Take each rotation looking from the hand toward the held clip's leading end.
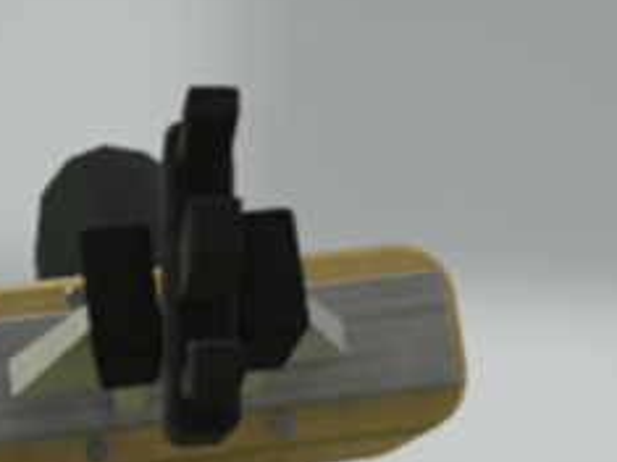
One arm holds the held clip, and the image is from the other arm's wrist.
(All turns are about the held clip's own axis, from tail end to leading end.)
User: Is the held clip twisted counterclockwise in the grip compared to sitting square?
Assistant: yes
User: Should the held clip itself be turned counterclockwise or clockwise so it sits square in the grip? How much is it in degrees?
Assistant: clockwise, 6°
